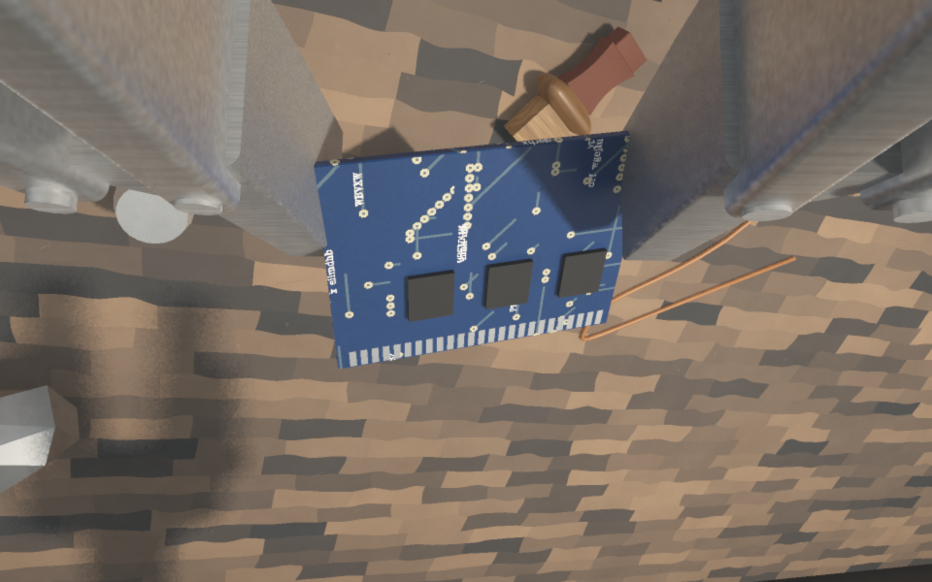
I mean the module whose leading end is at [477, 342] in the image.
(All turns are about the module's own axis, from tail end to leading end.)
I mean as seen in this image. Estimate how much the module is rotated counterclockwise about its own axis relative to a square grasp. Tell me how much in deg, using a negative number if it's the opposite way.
17
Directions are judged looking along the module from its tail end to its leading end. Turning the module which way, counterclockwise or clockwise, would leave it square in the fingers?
clockwise
